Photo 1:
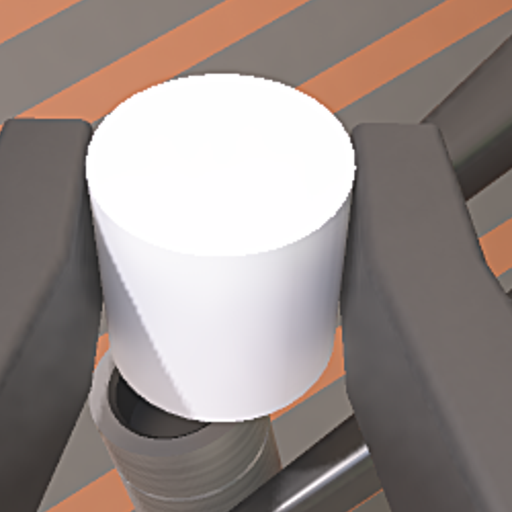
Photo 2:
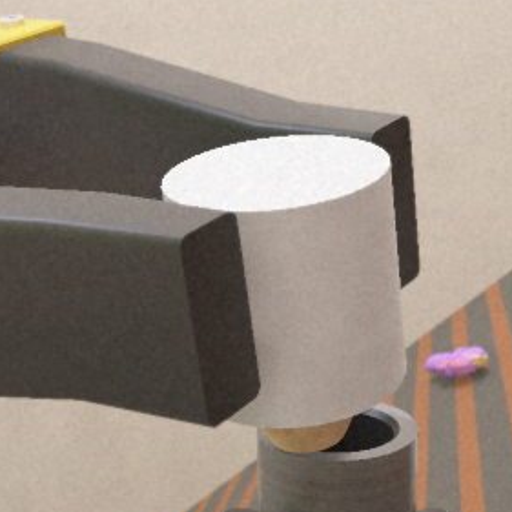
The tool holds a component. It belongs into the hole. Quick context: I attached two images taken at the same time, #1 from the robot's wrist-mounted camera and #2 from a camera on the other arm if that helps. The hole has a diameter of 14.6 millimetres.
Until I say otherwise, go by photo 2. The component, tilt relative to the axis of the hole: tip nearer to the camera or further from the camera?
further
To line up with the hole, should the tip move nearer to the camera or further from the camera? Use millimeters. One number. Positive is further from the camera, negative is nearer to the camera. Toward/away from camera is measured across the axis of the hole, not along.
5.2
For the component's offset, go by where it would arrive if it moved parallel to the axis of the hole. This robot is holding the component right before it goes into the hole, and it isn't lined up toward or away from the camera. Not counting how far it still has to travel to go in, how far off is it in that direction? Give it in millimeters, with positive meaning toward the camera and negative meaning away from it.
+5.2 mm
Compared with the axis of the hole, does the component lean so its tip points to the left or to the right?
right
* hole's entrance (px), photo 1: (172, 381)
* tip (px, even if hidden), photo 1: (222, 370)
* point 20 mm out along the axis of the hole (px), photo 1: (134, 273)
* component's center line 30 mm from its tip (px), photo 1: (221, 190)
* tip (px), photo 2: (308, 432)
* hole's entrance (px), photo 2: (337, 427)
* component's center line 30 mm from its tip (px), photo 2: (280, 206)
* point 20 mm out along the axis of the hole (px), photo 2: (337, 278)
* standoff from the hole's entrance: 1.5 mm
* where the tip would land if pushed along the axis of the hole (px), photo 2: (308, 443)
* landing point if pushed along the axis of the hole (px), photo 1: (224, 377)
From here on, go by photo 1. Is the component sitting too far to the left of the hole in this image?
No
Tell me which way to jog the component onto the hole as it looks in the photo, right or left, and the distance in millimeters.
Left, 6.1 millimeters
